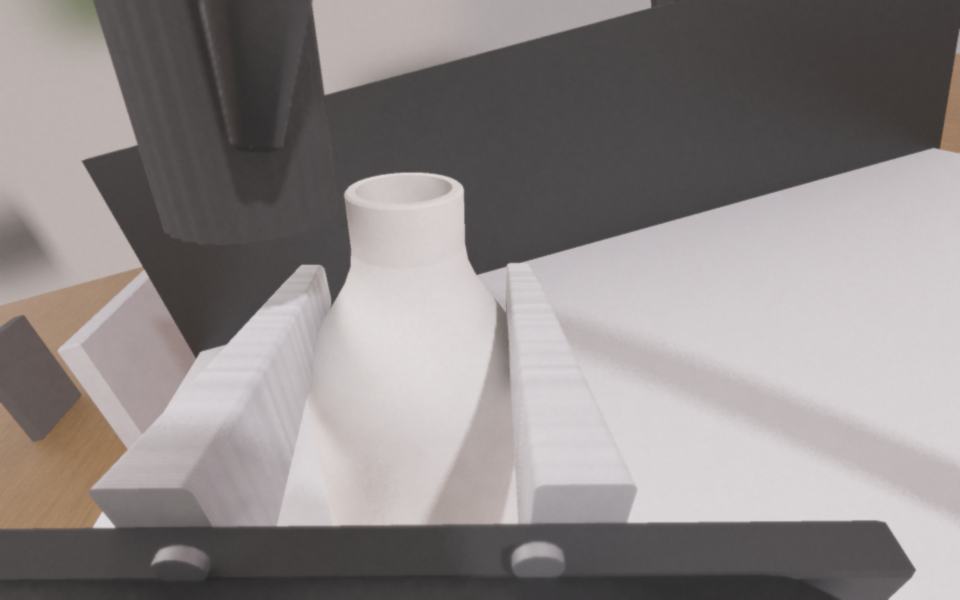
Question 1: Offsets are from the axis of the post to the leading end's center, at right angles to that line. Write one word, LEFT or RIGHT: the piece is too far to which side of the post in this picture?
LEFT
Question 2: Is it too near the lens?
Yes
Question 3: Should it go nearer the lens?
No
